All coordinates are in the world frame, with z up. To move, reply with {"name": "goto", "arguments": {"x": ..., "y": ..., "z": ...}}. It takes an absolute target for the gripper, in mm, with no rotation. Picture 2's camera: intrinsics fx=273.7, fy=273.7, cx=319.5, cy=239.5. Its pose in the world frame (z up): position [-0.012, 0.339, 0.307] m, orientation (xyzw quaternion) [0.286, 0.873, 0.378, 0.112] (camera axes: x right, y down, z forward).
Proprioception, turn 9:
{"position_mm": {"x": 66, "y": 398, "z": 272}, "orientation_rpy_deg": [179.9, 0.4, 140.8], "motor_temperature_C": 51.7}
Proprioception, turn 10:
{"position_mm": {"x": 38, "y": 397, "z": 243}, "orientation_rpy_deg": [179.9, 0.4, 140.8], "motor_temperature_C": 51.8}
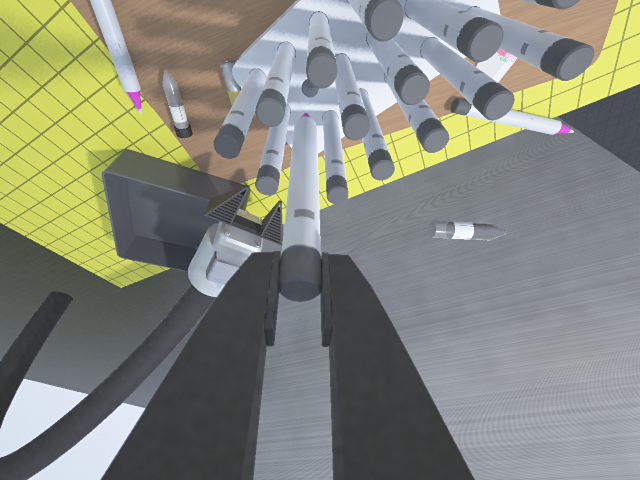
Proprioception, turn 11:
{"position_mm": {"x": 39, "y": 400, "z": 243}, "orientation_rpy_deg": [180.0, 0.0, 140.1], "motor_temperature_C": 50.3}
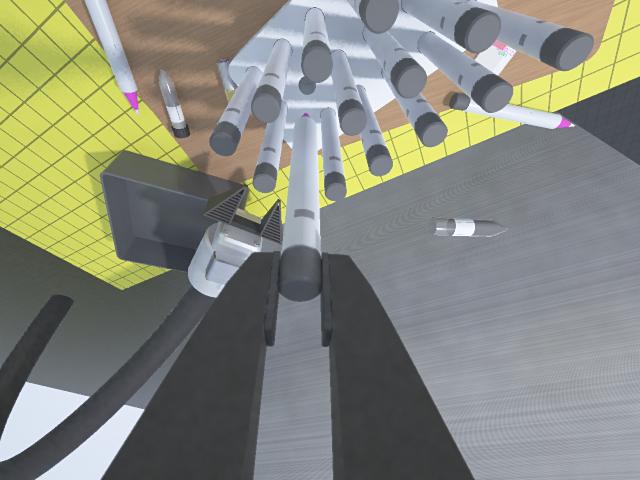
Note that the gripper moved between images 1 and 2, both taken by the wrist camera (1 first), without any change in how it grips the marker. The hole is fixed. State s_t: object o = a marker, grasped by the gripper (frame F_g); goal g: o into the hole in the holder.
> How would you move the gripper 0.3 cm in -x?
{"name": "goto", "arguments": {"x": 36, "y": 400, "z": 243}}
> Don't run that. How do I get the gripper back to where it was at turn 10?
{"name": "goto", "arguments": {"x": 38, "y": 397, "z": 243}}
